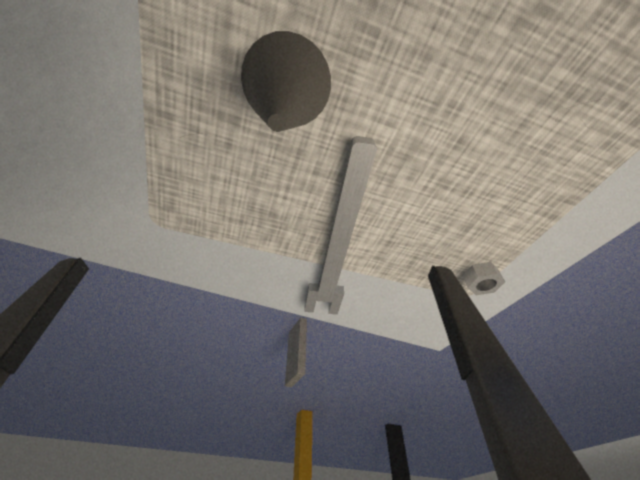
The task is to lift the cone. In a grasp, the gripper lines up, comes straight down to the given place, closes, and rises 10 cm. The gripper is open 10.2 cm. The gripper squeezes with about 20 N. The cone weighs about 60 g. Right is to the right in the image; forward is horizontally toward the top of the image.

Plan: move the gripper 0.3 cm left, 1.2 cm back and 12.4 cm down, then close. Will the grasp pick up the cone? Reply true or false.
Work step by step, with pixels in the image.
Open fingertips: (202, 125) and (368, 131)
Their height above the table: 3.2 cm
Way in: clear.
The fingers overlap it by 0.8 cm from their tips.
They meet a corner or a slope.
That's too steep for friction to hold.
Answer: false

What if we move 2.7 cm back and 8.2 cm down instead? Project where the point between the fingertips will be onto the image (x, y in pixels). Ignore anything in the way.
(287, 187)

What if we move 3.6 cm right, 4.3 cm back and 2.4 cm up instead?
(372, 403)

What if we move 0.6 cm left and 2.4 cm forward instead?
(220, 200)

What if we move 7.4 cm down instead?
(282, 148)

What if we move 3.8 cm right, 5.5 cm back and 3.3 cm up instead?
(378, 445)

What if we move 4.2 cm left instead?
(120, 266)

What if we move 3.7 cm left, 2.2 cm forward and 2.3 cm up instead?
(35, 278)

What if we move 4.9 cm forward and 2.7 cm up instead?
(177, 167)
